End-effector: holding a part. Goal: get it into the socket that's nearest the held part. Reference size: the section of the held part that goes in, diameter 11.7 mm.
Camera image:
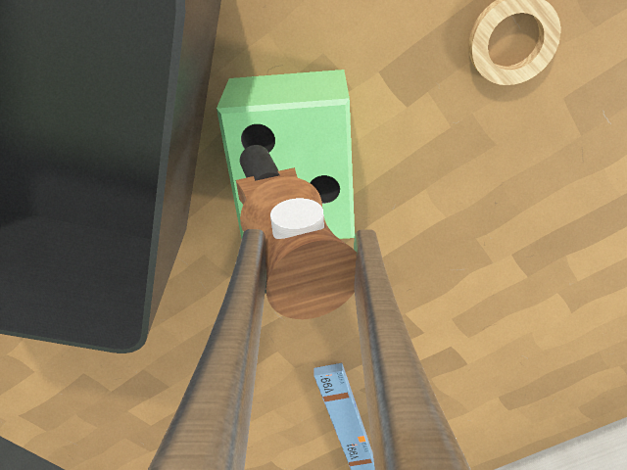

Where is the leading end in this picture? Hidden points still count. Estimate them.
(254, 158)
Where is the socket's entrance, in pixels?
(258, 140)
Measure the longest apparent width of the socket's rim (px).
34 px
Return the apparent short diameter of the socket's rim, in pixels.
31 px
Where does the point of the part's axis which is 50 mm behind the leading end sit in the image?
(290, 231)
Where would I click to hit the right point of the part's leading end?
(268, 159)
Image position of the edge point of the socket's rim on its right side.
(274, 143)
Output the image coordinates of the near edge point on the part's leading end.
(257, 145)
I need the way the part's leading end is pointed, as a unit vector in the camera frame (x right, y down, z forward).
[-0.31, -0.55, 0.77]
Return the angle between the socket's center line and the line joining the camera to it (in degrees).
25°
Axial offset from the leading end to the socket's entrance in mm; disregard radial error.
12.6 mm
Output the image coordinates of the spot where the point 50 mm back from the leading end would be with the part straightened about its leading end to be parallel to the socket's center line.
(239, 232)
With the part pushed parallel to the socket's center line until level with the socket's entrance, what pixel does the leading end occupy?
(257, 144)
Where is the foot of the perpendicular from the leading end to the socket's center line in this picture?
(255, 153)
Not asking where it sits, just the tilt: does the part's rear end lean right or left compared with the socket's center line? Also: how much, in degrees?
Right, 17°
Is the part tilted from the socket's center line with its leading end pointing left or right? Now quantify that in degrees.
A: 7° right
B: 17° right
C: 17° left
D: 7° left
C
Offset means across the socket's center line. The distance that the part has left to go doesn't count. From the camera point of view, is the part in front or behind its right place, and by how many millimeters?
Behind, 2.0 mm
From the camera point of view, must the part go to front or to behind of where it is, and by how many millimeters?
To front, 2.0 mm
